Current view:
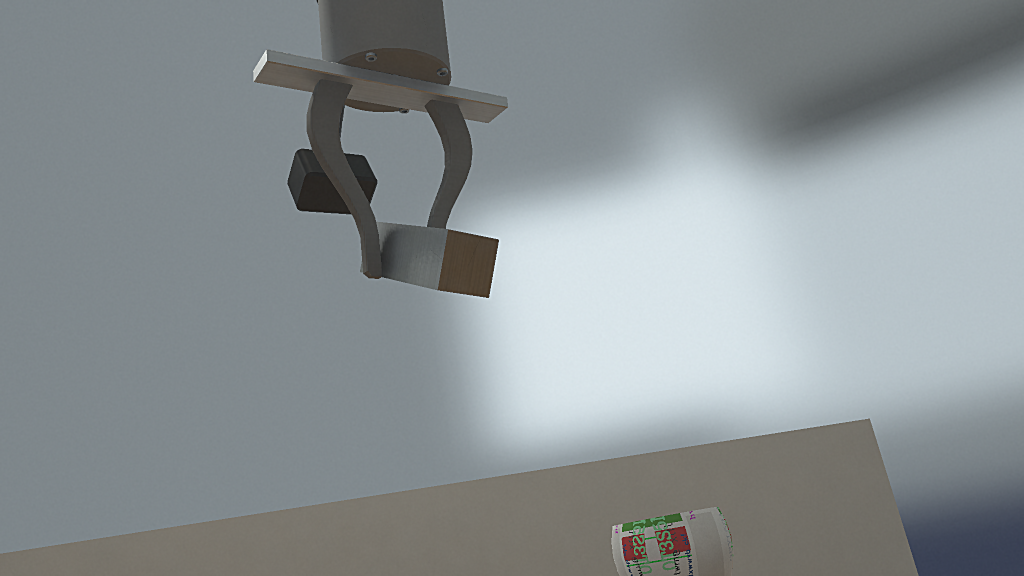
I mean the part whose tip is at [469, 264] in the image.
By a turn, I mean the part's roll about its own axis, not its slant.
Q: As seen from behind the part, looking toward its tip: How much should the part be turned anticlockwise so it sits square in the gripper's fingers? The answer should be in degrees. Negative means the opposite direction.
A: -5.6
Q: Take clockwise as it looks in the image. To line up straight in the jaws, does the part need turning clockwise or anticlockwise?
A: anticlockwise
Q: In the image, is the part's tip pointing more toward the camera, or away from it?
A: toward
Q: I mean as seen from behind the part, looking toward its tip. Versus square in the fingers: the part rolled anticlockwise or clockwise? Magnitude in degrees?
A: anticlockwise, 5.6 degrees
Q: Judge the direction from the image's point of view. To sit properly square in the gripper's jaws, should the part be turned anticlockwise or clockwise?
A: anticlockwise
